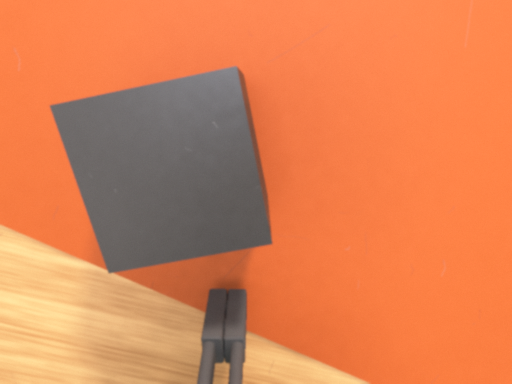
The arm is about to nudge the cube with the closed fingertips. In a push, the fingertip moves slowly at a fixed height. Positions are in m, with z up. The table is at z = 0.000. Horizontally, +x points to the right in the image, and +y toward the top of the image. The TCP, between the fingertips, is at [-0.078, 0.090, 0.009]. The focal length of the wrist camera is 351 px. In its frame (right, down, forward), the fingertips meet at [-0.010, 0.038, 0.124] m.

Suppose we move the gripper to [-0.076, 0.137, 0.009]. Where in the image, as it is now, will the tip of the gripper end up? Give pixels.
[232, 168]

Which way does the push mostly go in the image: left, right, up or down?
up

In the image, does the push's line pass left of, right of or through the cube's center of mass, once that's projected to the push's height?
Right of it

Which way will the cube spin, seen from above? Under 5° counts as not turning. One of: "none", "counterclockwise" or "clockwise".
counterclockwise
